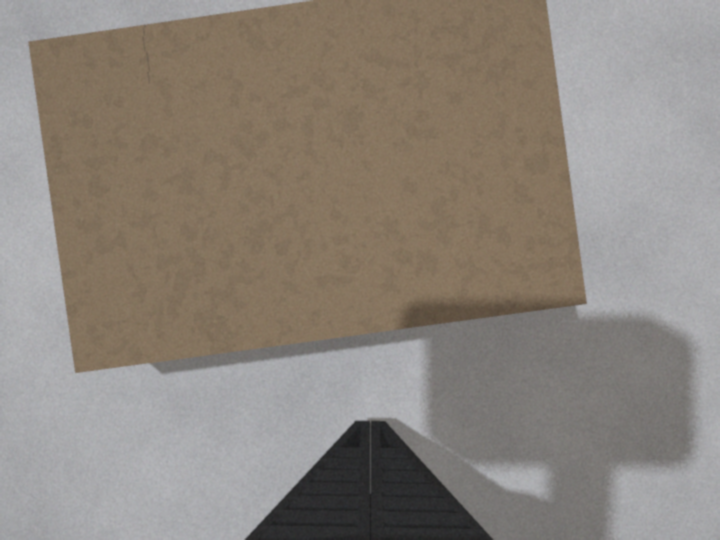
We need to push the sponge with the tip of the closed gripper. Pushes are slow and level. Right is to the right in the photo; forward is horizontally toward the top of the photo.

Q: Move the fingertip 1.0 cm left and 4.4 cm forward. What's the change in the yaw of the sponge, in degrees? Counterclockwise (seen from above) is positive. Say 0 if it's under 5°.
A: 0

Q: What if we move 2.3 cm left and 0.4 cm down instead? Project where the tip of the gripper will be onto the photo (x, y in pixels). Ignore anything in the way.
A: (275, 427)
